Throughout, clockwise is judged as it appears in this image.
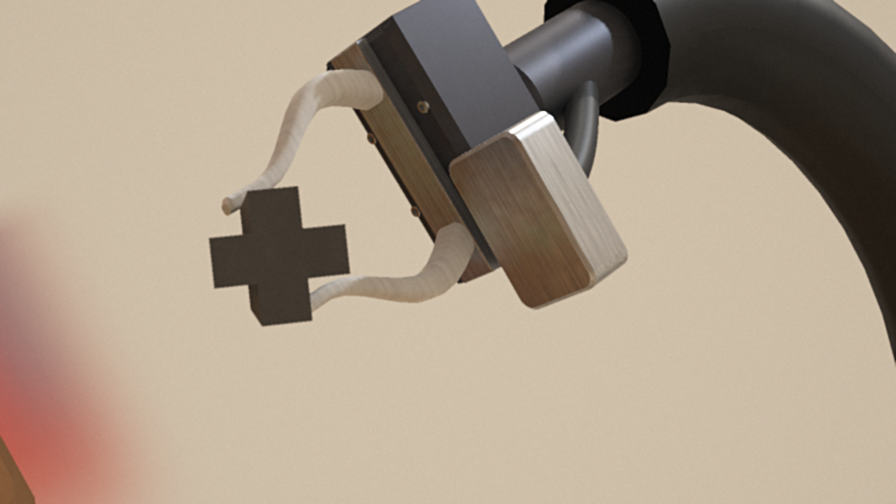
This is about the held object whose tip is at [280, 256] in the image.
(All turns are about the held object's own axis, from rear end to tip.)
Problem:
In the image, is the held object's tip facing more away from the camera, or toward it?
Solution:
toward
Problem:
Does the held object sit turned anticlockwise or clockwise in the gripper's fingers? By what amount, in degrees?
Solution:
25 deg clockwise
